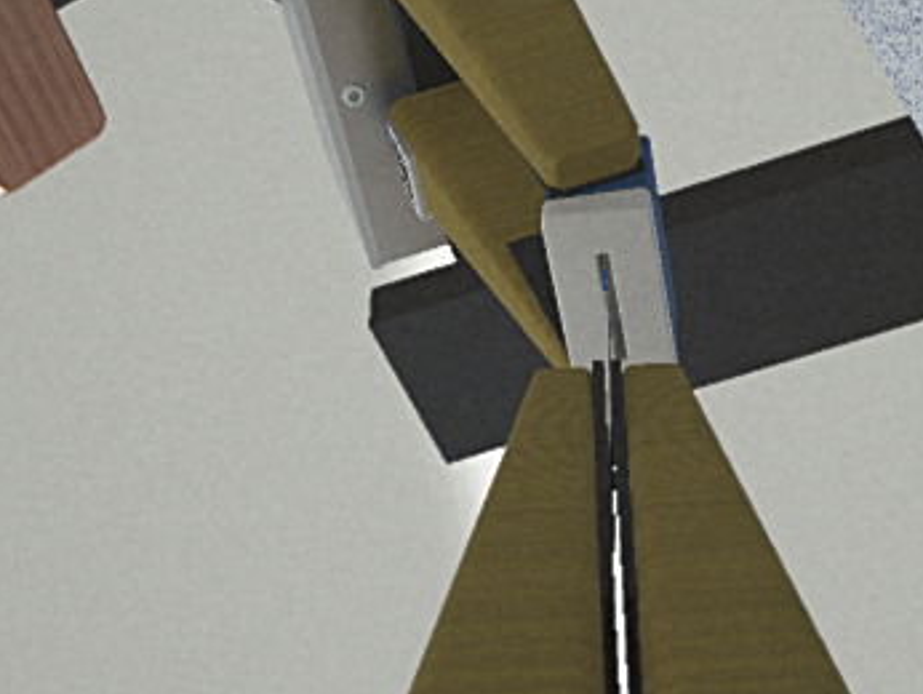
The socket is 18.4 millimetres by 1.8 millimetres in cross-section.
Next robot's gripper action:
Swing the grasped flat cable's back end 2 degrees left and 4 degrees farther from the camera, pivoting on its tip. Roll it 7 degrees counterclockwise, as seen from its back end. Shift the grasped flat cable 0.7 mm right and 5.2 mm farther from the camera. Then push it straight in.
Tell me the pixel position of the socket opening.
(612, 308)
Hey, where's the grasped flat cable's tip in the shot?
(607, 313)
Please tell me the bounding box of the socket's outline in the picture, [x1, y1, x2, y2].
[595, 252, 628, 361]
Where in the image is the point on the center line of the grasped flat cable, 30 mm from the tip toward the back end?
(610, 438)
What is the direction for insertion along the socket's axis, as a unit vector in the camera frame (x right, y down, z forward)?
[0.04, -0.56, 0.83]
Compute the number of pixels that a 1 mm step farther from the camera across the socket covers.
5.9
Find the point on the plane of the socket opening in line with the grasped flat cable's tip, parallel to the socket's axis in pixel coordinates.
(608, 277)
